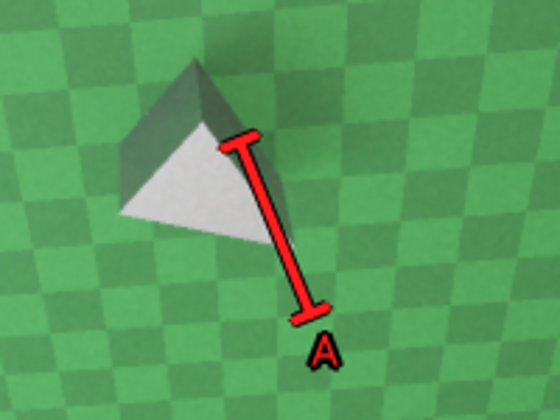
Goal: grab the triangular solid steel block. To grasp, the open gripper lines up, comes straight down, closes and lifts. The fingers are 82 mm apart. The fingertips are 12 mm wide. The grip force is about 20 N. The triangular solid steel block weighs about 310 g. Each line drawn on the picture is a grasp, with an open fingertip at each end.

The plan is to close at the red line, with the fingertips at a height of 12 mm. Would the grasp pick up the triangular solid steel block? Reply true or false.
false
